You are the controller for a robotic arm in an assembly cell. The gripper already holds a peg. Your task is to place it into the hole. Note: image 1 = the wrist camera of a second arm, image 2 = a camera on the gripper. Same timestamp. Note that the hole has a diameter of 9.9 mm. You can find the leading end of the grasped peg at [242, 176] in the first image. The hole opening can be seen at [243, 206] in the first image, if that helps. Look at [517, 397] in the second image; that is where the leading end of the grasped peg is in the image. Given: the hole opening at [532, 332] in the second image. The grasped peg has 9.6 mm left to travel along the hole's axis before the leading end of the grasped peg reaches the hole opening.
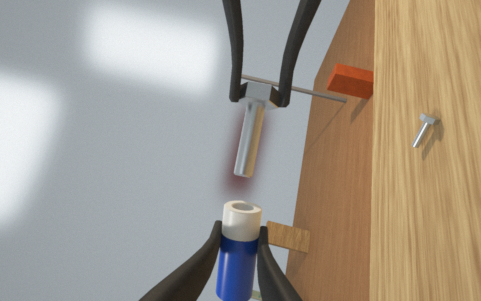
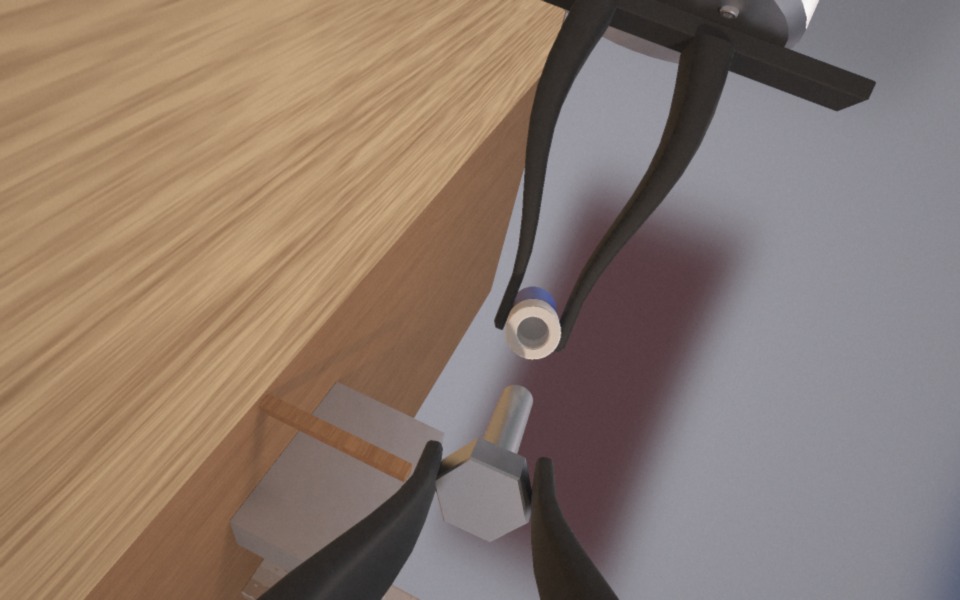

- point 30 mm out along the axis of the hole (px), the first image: [250, 139]
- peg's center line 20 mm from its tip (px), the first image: [250, 137]
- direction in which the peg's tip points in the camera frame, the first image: [-0.19, 0.98, -0.11]
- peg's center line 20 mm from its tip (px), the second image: [503, 436]
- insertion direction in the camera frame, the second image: [0.09, -0.16, 0.98]
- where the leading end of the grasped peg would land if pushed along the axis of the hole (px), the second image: [518, 387]
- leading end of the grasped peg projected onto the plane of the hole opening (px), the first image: [240, 194]
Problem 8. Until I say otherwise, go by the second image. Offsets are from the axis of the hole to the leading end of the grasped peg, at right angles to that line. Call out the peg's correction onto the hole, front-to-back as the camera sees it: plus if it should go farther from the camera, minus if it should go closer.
-17.7 mm
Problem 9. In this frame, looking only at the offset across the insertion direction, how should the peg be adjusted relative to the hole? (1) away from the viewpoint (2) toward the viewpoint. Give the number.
2
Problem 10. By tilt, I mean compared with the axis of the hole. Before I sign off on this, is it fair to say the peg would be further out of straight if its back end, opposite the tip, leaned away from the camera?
Yes
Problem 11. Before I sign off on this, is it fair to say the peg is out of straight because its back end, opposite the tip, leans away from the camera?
Yes
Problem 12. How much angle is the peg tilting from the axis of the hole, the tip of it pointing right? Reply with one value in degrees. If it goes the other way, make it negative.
8
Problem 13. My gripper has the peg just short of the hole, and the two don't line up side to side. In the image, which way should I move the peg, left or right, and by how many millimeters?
Right, 3.8 mm
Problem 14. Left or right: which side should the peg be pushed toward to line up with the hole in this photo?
right
